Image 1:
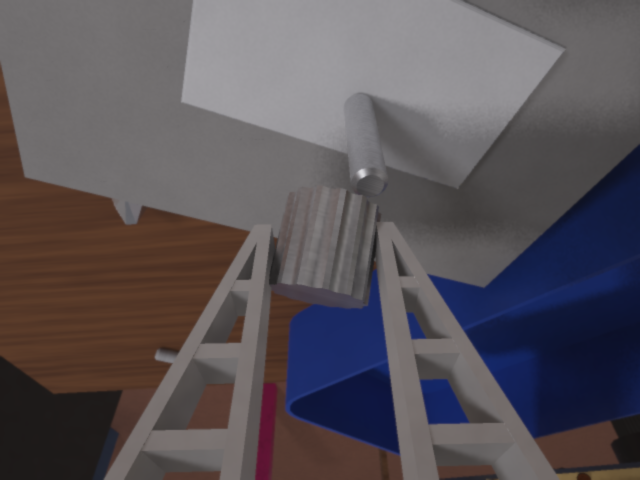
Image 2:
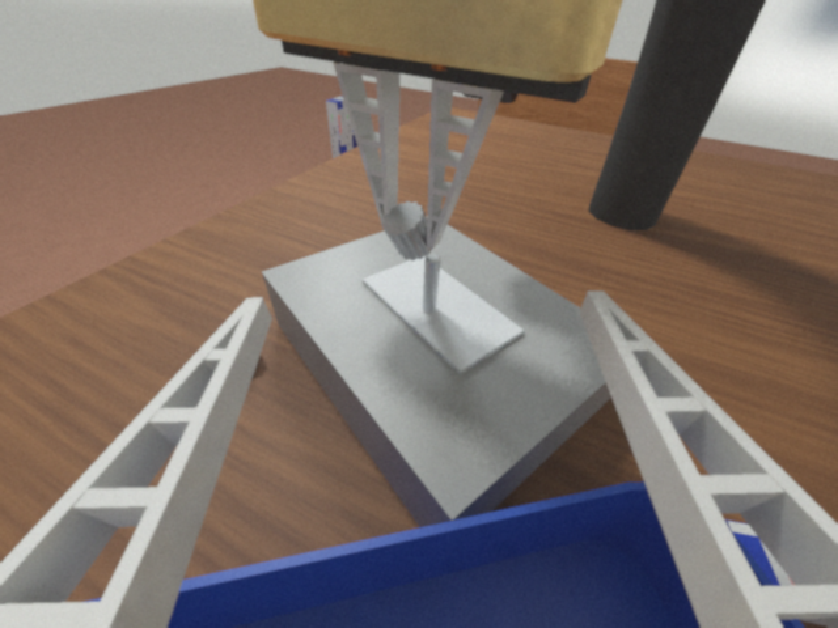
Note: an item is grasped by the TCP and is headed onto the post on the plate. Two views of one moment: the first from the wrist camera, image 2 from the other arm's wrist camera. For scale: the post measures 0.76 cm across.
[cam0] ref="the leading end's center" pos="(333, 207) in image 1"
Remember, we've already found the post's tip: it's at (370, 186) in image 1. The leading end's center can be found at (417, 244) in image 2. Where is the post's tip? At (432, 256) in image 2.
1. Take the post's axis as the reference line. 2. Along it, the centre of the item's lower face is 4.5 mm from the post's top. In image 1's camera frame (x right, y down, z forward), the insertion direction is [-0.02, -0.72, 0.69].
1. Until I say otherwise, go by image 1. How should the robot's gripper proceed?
Tilt the item's rear end 14° right and 25° closer to the camera, pivoting on its leading end. Move the item 7.6 mm right and 0.8 mm closer to the camera. Then push it straight on.
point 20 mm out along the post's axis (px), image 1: (381, 261)
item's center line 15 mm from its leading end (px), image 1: (319, 281)
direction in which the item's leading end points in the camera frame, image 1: [0.18, -0.94, 0.30]
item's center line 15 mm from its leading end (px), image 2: (405, 222)
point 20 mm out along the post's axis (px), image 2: (435, 217)
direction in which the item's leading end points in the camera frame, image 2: [0.34, 0.49, 0.80]
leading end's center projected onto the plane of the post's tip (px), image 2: (417, 252)
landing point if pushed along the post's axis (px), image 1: (332, 193)
